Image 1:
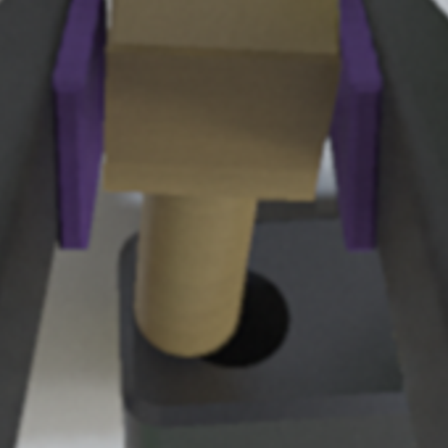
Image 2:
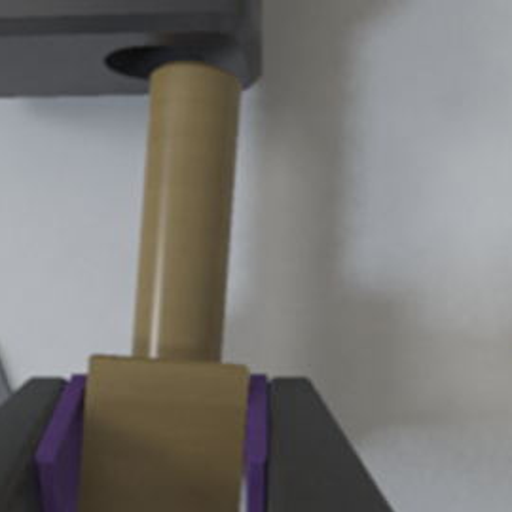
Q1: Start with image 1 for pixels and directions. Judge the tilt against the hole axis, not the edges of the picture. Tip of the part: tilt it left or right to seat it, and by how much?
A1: Right by 4°
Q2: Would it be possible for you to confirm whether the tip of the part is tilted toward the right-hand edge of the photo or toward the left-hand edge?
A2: It is tilted toward the left-hand edge.
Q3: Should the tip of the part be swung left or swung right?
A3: It should be swung right.
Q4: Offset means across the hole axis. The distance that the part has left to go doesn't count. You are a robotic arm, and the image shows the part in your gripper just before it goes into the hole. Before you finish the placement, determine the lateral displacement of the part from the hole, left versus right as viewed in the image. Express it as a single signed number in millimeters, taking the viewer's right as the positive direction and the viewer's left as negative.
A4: -5.1 mm
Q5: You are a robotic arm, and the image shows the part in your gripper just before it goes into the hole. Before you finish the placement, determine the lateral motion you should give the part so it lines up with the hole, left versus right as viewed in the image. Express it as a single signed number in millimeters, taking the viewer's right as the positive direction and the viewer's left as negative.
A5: +5.1 mm
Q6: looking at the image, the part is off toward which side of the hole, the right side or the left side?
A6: the left side
